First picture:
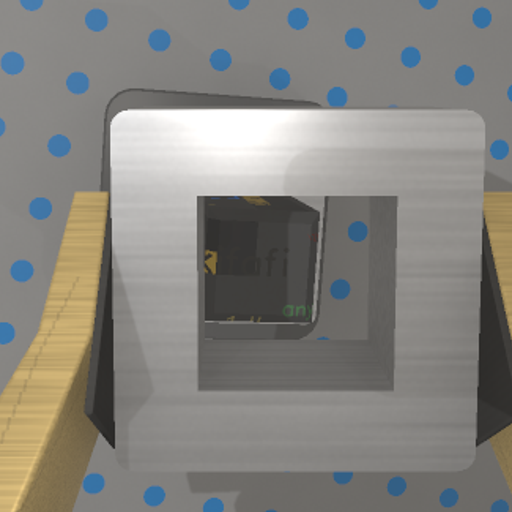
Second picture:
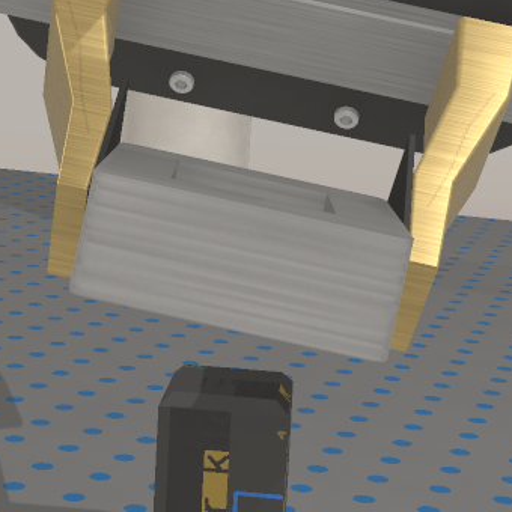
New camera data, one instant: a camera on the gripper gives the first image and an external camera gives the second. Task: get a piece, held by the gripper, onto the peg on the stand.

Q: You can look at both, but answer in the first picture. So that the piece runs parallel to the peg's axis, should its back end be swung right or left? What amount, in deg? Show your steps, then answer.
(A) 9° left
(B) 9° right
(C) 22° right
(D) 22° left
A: Leading end at [286, 259]
10 mm back along its center line: [291, 276]
If it were straight, that would be at [302, 275]
The difference has a component of 10.9 px left
At about 6.83 px/mm, that's 10.9 / 6.83 = 1.6 mm
Its back end leans asin(1.6 / 10) = 9° that way, so its leading end points right
Answer: B
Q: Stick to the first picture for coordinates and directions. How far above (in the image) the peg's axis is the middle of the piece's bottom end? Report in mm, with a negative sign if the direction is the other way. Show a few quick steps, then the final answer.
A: Leading end at [286, 259], peg at [263, 268]
Gap along the axis ≈ 15.3 mm
Pushed straight on, it lands at [267, 240]
Its miss has a component of 27.7 px up in the image
Scale that way ≈ 5.54 px/mm
Offset = 27.7 / 5.54 = 5.0 mm
Answer: 5.0
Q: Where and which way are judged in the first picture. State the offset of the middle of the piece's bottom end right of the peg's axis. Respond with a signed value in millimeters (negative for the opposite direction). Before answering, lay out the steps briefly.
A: Leading end at [286, 259], peg at [263, 268]
Gap along the axis ≈ 15.3 mm
Pushed straight on, it lands at [267, 240]
Its miss has a component of 3.9 px right
Scale that way ≈ 5.49 px/mm
Offset = 3.9 / 5.49 = 0.7 mm
Answer: 0.7
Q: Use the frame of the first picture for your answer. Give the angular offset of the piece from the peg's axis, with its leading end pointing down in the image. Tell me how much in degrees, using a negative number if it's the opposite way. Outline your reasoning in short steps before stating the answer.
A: Leading end at [286, 259]
10 mm back along its center line: [291, 276]
If it were straight, that would be at [302, 275]
The difference has a component of 1.6 px down in the image
At about 6.94 px/mm, that's 1.6 / 6.94 = 0.2 mm
Its back end leans asin(0.2 / 10) = 1° that way, so its leading end points up in the image
Answer: -1
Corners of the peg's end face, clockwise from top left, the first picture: [220, 220], [311, 224], [304, 315], [213, 313]
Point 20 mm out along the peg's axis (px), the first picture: [289, 299]
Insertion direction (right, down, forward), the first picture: [-0.16, -0.06, 0.99]
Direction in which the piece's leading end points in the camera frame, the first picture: [0.00, -0.08, 1.00]
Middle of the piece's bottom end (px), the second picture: [229, 297]
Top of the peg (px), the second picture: [229, 381]
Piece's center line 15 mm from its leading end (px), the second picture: [248, 207]
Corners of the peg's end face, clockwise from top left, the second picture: [185, 364], [281, 372], [276, 399], [173, 391]
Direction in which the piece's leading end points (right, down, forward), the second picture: [-0.21, 0.98, 0.05]
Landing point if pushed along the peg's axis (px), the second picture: [224, 389]
